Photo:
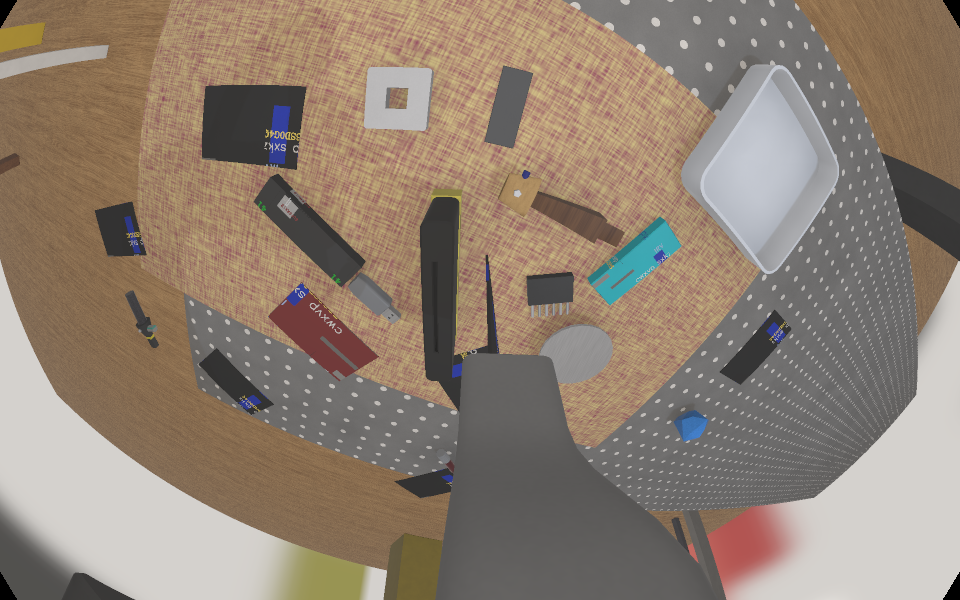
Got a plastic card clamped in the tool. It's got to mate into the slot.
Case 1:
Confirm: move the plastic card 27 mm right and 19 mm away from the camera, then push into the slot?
No. That move goes the wrong way. Swing the plastic card's tail end 3° away from the camera, pivoting on its tip. Turn it 10° clockwise, as seen from its tail end. Move the plastic card 27 mm left and 19 mm away from the camera. Then push it straight in.
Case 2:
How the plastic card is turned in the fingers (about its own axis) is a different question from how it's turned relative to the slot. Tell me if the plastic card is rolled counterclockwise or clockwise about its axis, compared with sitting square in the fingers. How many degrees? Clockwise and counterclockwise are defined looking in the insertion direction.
counterclockwise, 10°
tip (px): [494, 316]
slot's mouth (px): [435, 311]
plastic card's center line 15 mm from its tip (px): [495, 337]
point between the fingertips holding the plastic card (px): [494, 444]
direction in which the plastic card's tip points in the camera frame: [0.01, -0.49, 0.87]
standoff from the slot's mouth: 28 mm
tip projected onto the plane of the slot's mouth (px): [491, 282]
